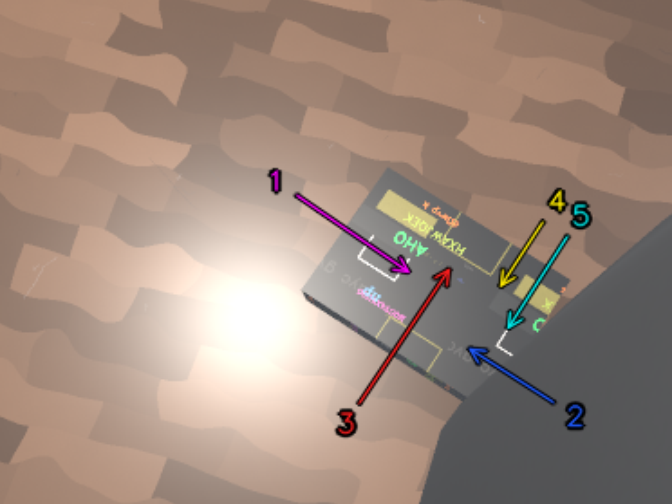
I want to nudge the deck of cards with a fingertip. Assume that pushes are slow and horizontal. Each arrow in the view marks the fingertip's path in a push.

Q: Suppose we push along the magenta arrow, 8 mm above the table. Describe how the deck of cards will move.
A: It slides along with almost no turn.
